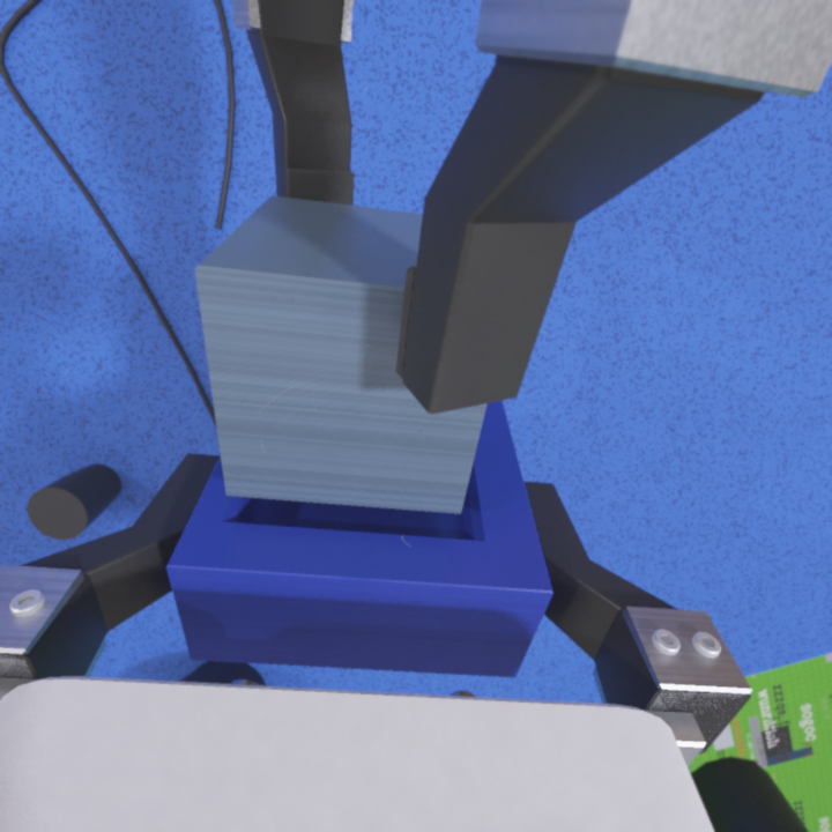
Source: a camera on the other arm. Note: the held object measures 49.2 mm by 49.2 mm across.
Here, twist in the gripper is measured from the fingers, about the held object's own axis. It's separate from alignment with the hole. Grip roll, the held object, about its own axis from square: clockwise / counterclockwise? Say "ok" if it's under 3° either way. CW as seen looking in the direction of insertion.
Clockwise

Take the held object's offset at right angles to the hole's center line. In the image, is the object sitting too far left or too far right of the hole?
Left

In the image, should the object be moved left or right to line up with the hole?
Right

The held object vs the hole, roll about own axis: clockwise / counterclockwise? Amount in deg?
0.0°

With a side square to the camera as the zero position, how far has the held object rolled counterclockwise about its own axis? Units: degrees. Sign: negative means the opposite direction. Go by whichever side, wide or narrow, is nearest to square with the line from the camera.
-3.1

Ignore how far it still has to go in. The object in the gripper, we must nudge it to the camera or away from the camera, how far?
Away from the camera, 1.6 mm.
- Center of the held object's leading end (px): [356, 435]
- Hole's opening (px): [365, 448]
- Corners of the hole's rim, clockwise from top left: [284, 385], [458, 402], [475, 533], [233, 515]
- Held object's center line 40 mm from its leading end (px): [365, 281]
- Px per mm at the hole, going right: 3.9
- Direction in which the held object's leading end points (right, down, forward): [-0.11, 0.81, 0.57]
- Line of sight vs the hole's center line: 50.7°
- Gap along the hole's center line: 5.4 mm
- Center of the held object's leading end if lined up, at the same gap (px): [367, 432]
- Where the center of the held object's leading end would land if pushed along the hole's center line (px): [355, 452]
